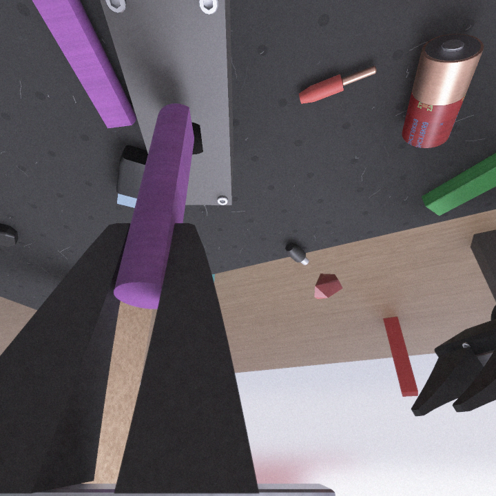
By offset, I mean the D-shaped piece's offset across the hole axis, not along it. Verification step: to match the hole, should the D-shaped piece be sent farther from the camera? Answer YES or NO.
YES
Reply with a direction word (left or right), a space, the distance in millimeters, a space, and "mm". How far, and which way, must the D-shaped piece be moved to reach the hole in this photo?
right 6 mm
